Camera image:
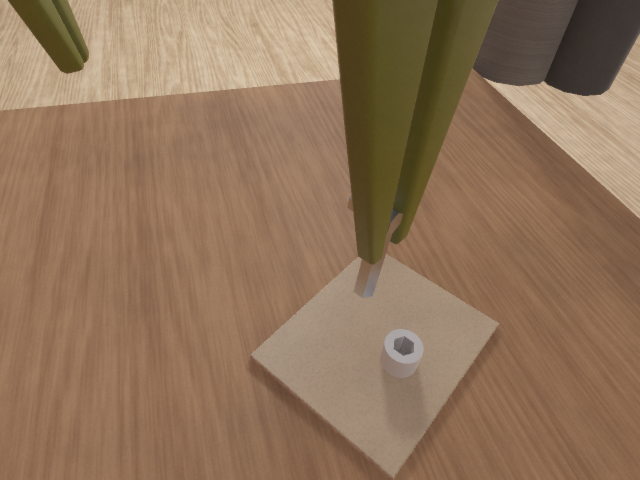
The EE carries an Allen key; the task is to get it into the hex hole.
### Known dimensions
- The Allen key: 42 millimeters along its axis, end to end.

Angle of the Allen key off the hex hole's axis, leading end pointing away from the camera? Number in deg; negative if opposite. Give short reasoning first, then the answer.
Leading end at (363, 290)
10 mm back along its center line: (368, 273)
If it were straight, that would be at (366, 274)
The difference has a component of 2.0 px away from the camera
At about 2.02 px/mm, that's 2.0 / 2.02 = 1.0 mm
Its rear end leans asin(1.0 / 10) = 6° that way, so its leading end points toward the camera
So: -6
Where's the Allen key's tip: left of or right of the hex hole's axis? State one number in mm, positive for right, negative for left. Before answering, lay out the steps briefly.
Leading end at (363, 290), hex hole at (403, 345)
Gap along the axis ≈ 15.2 mm
Pushed straight in, it lands at (358, 313)
Its miss has a component of 52.0 px left
Scale that way ≈ 2.51 px/mm
Offset = 52.0 / 2.51 = 20.7 mm
So: -20.7
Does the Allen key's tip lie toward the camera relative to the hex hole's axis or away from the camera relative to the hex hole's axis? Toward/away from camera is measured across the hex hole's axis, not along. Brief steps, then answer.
Leading end at (363, 290), hex hole at (403, 345)
Gap along the axis ≈ 15.2 mm
Pushed straight in, it lands at (358, 313)
Its miss has a component of 18.0 px away from the camera
Scale that way ≈ 2.06 px/mm
Offset = 18.0 / 2.06 = 8.7 mm
So: Away
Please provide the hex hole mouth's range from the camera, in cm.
18.7 cm
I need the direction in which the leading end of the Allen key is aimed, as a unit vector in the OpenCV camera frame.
[-0.13, 0.74, 0.66]
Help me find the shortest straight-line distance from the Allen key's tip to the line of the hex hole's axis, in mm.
22.5 mm
